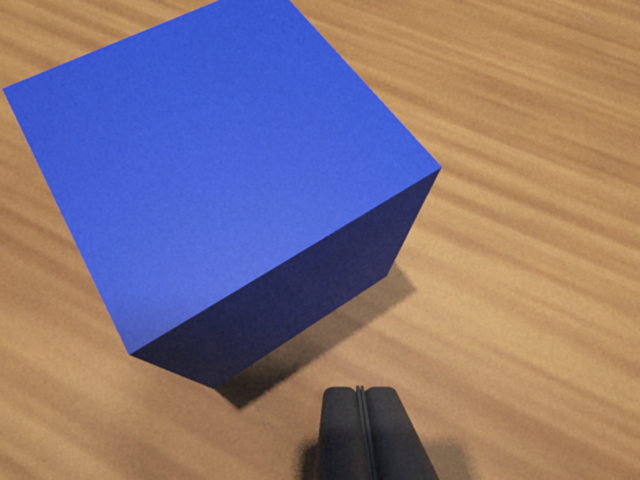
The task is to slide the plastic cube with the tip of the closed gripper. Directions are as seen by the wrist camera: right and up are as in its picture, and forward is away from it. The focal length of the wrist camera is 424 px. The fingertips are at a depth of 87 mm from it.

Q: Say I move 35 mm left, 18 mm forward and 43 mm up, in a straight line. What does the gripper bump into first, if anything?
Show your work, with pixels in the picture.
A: Path of the gripper's tip: (358, 400) to (210, 198)
Height above the table: 6 mm to 6 mm
After 15 mm, a finger hits the plastic cube at (285, 330).
Answer: The plastic cube
